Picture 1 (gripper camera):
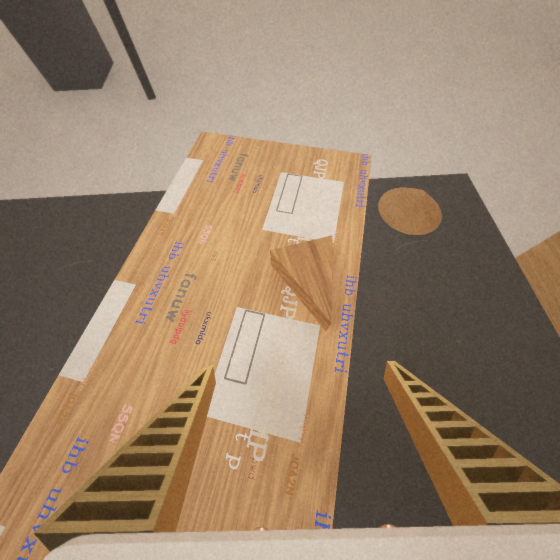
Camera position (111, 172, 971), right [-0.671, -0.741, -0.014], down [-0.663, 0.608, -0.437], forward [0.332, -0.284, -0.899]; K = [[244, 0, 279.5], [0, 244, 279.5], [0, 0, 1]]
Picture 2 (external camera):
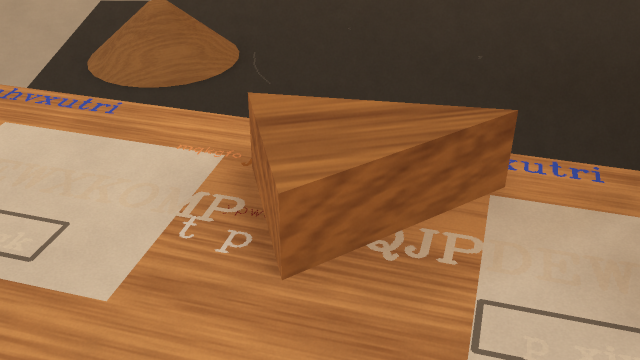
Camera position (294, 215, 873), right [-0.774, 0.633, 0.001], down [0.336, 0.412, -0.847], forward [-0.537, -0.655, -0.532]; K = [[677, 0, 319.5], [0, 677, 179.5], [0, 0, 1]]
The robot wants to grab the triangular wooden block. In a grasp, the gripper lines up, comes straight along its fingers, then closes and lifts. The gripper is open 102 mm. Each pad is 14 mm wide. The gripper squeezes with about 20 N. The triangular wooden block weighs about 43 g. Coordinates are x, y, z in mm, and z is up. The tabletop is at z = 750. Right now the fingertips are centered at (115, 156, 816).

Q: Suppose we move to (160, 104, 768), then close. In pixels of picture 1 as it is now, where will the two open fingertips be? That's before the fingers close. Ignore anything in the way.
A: (245, 297) and (359, 295)

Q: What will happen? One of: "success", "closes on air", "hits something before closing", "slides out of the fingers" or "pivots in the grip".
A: success

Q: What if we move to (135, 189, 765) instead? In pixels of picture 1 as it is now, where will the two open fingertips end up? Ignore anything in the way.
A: (181, 390) and (313, 387)

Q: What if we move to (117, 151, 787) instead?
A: (228, 370) and (371, 366)

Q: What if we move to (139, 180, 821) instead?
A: (154, 370) and (328, 365)
